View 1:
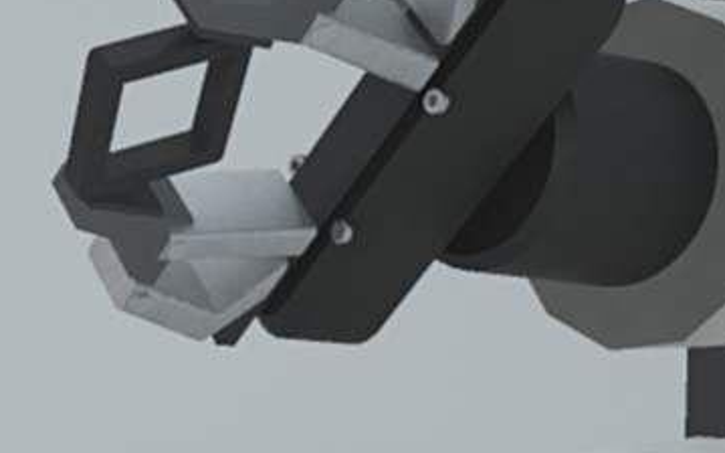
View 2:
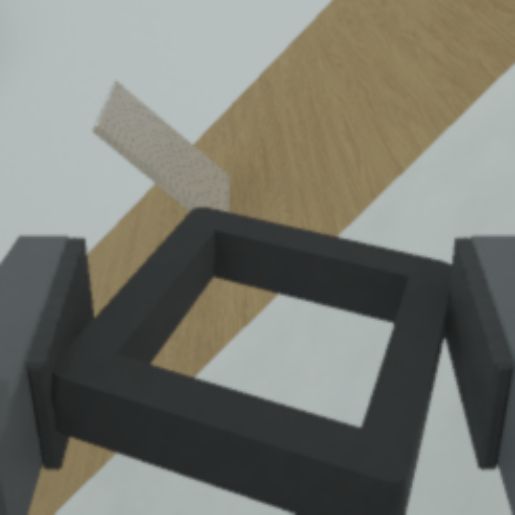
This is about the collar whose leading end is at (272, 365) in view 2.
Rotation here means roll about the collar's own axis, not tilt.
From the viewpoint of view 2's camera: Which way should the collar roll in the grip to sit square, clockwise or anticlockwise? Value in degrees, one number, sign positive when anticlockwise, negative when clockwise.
19
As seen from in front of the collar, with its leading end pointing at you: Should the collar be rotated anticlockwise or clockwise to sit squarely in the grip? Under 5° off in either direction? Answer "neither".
Clockwise
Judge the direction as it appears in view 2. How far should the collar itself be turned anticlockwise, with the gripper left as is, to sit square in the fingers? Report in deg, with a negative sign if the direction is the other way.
19
